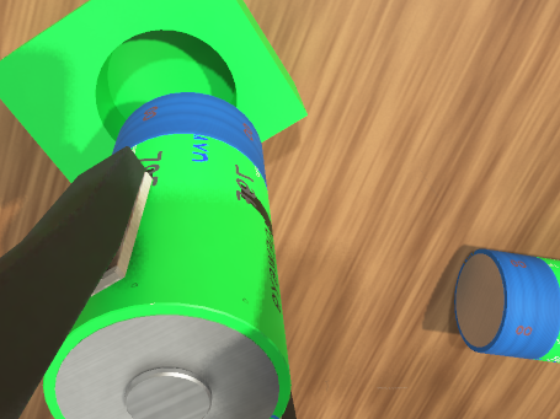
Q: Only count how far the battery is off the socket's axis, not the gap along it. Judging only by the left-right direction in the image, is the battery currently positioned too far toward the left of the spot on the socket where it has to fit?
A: No

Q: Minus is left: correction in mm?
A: -7.8 mm

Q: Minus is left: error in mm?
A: 7.8 mm

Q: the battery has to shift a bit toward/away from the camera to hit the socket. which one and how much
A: toward, 5.9 mm

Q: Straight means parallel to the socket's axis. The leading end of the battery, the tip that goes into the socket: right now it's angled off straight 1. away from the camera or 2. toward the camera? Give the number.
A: 2

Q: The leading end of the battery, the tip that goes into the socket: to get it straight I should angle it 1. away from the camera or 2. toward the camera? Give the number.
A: 1
